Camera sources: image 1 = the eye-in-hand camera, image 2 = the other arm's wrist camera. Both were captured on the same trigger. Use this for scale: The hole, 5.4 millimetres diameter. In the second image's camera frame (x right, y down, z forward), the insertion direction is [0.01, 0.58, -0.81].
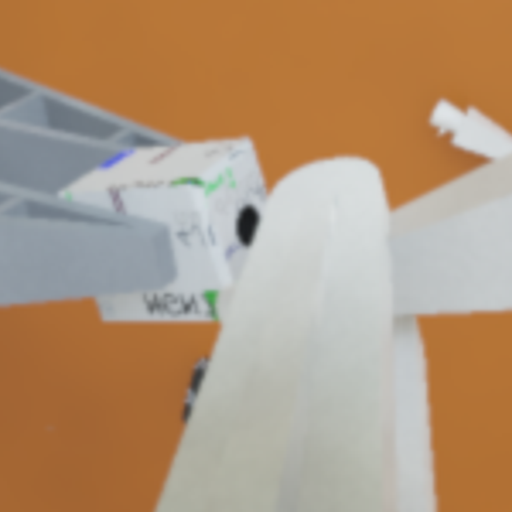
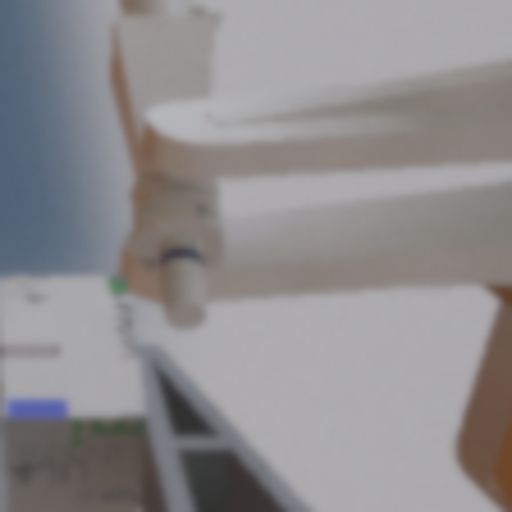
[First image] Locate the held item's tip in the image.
(231, 307)
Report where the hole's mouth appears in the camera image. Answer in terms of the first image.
(248, 225)
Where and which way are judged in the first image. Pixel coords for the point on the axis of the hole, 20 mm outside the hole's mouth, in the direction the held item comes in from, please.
(380, 219)
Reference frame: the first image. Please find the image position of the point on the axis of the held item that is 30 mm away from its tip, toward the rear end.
(441, 247)
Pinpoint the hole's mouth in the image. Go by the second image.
(56, 341)
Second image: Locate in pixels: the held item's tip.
(185, 316)
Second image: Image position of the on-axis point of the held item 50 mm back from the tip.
(159, 28)
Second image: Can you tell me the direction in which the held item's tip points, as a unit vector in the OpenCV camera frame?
[-0.01, 0.76, -0.65]
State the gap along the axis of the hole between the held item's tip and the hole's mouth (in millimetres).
7 mm
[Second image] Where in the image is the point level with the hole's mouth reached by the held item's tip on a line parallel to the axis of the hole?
(193, 354)
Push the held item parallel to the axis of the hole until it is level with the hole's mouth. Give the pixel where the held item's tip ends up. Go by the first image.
(184, 307)
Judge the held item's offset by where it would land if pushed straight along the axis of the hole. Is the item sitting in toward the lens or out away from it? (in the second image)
out
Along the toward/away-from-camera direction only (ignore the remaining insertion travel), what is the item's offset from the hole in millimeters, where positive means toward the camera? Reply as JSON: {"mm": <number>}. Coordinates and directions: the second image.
{"mm": -4}
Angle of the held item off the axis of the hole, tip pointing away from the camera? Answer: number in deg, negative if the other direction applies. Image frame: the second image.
+14
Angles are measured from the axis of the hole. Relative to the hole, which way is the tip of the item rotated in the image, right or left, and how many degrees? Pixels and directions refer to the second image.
Left, 4 degrees
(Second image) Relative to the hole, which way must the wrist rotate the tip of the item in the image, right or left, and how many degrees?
Right, 4 degrees
